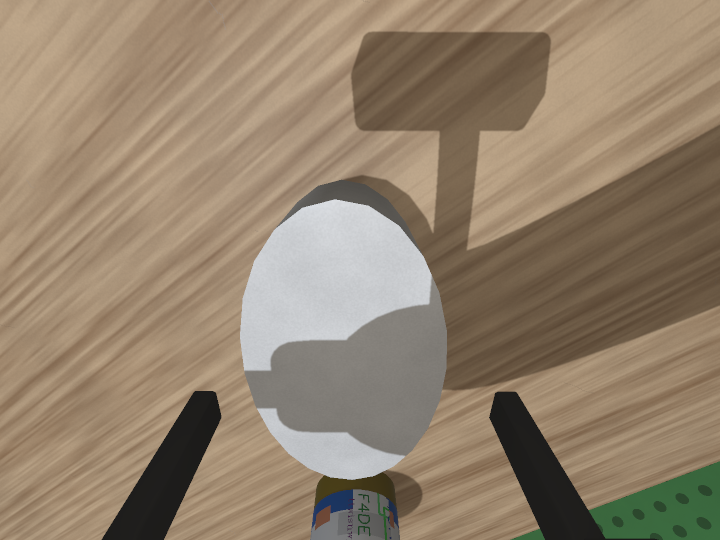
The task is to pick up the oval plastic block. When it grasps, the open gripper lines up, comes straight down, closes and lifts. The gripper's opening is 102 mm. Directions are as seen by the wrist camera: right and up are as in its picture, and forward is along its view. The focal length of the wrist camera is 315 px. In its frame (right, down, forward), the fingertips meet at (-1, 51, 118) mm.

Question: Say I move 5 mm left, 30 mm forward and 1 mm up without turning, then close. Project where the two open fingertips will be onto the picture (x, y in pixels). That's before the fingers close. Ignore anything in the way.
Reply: (236, 375) and (454, 376)

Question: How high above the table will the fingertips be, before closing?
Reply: 20 mm

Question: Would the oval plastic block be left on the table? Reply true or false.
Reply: false
